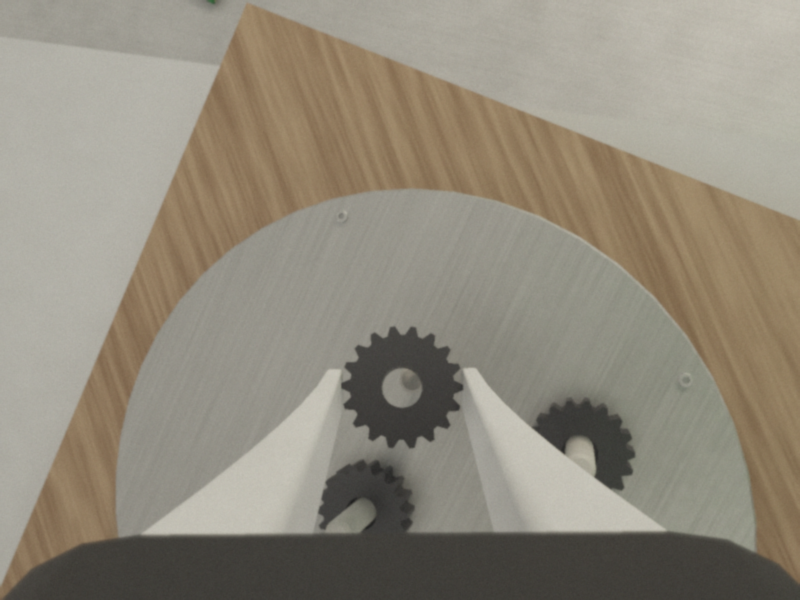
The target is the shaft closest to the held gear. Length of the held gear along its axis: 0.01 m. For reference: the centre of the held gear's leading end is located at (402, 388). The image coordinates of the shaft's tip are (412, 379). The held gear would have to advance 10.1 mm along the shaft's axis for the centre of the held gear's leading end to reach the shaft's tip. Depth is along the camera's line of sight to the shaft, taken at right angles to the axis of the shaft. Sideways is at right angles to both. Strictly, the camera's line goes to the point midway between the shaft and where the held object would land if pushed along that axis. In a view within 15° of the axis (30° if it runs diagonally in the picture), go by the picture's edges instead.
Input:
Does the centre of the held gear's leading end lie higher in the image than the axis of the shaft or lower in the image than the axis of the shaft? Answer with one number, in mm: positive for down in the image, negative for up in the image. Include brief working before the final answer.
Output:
Leading end at (402, 388), shaft at (412, 379)
Gap along the axis ≈ 10.1 mm
Pushed straight on, it lands at (410, 384)
Its miss has a component of 4.4 px down in the image
Scale that way ≈ 3.34 px/mm
Offset = 4.4 / 3.34 = 1.3 mm
Final answer: 1.3

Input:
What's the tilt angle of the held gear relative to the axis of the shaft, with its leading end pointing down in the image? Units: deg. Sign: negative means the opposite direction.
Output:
2

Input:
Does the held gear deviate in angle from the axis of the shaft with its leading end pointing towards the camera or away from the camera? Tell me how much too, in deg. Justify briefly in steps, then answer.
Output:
Leading end at (402, 388)
10 mm back along its center line: (402, 386)
If it were straight, that would be at (392, 391)
The difference has a component of 10.4 px towards the camera
At about 3.54 px/mm, that's 10.4 / 3.54 = 2.9 mm
Its back end leans asin(2.9 / 10) = 17° that way, so its leading end points away from the camera
Final answer: 17° away
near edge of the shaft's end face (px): (421, 376)
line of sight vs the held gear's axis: 2°
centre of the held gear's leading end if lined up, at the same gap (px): (403, 382)
